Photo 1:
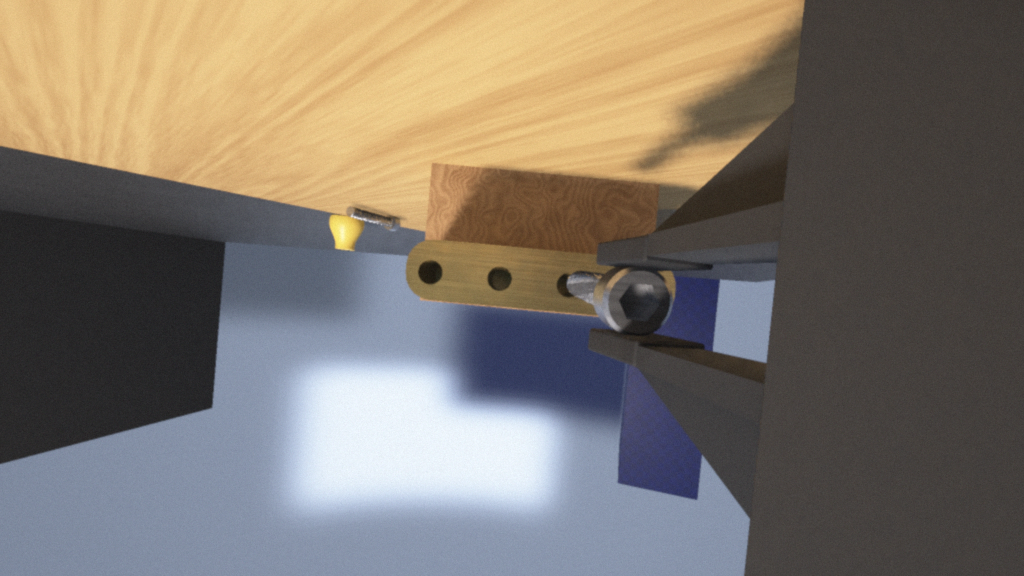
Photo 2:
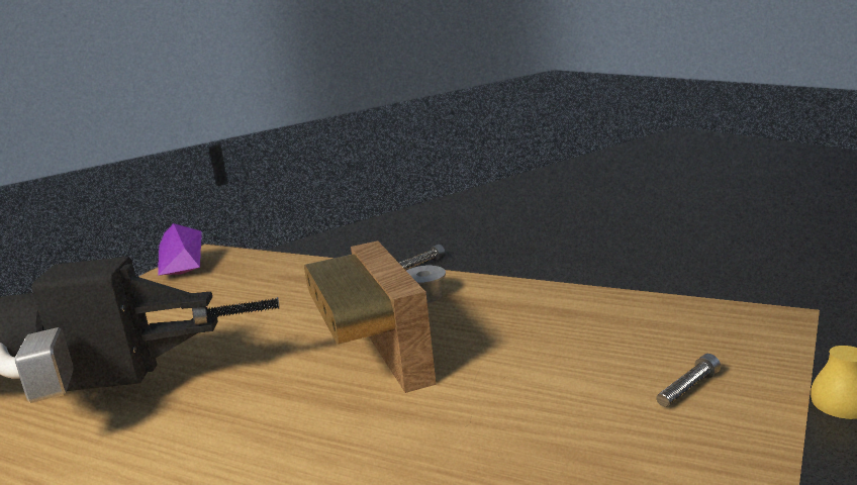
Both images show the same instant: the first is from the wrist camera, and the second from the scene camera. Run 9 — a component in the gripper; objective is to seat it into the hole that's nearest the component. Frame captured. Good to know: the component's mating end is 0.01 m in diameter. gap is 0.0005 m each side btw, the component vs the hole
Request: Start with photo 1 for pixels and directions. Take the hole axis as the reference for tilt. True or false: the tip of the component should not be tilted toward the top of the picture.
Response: True
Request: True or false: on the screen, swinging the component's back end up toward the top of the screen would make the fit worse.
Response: False
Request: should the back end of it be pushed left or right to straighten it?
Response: left
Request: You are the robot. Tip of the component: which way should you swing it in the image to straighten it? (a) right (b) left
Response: a
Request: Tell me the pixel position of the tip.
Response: (579, 283)
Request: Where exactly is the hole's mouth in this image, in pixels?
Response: (568, 285)
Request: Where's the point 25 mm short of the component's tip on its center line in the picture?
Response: (595, 288)
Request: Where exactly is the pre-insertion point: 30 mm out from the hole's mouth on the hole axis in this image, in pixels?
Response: (579, 284)
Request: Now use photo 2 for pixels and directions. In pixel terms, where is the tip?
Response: (278, 303)
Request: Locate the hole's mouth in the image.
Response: (316, 294)
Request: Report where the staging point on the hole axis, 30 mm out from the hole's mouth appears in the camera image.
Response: (278, 302)
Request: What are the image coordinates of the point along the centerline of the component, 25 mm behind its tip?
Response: (245, 307)
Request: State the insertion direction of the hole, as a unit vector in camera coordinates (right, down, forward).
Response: [0.94, -0.20, 0.29]
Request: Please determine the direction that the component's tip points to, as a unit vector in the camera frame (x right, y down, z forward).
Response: [0.96, -0.12, 0.27]
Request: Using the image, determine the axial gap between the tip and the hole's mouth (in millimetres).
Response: 29.8 mm
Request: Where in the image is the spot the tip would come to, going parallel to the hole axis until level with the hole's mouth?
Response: (316, 294)
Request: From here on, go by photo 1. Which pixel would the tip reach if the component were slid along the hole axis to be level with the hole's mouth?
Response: (568, 284)
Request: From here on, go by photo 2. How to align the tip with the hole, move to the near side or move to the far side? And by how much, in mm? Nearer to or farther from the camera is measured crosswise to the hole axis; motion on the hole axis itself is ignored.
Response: near side, 0.1 mm
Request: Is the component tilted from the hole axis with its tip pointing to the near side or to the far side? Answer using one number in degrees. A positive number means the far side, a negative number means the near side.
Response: -1
